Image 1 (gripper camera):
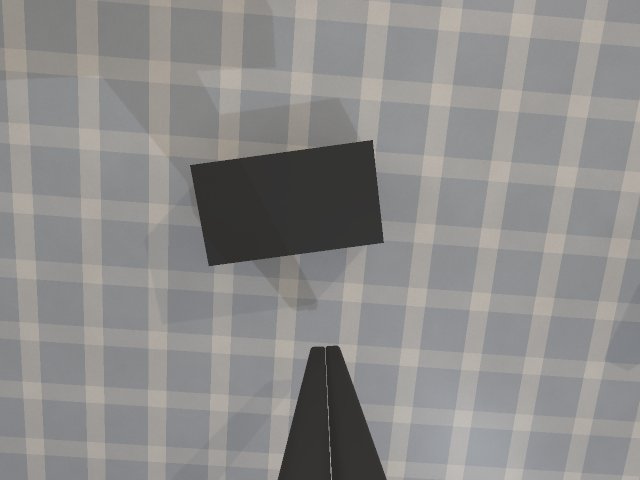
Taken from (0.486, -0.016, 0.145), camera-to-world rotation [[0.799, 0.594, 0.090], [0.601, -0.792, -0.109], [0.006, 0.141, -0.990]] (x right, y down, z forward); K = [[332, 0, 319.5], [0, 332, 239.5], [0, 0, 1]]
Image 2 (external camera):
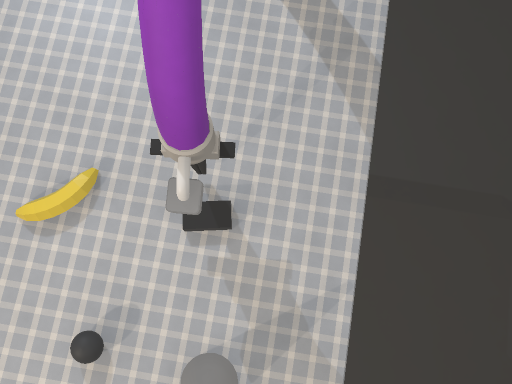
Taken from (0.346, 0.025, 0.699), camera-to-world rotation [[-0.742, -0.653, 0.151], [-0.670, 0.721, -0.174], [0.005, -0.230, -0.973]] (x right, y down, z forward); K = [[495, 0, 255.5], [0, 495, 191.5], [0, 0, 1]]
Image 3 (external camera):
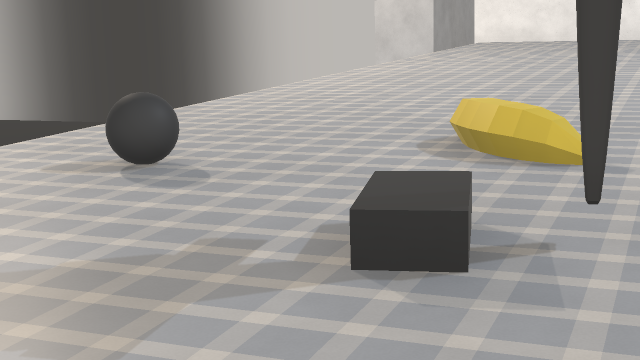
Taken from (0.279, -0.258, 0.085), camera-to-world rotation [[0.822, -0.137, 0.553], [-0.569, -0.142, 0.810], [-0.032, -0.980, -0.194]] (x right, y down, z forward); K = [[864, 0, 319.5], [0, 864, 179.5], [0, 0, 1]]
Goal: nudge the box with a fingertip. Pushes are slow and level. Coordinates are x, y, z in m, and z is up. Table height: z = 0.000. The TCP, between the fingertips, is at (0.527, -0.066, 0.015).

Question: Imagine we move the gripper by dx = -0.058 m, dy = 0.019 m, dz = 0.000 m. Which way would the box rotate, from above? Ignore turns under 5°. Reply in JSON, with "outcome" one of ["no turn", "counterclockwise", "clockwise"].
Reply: {"outcome": "clockwise"}

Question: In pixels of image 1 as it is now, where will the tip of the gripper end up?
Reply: (238, 230)

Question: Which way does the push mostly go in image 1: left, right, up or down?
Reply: up
